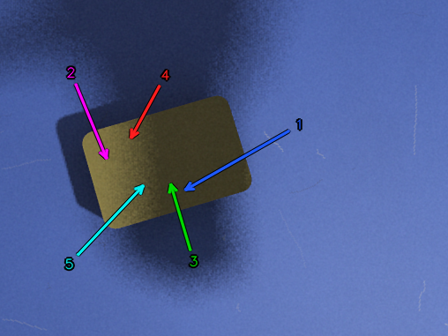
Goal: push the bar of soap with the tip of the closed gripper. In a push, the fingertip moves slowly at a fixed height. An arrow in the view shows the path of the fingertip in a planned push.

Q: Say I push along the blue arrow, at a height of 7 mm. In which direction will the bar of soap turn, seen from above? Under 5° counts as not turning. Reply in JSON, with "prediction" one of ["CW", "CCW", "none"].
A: {"prediction": "CW"}
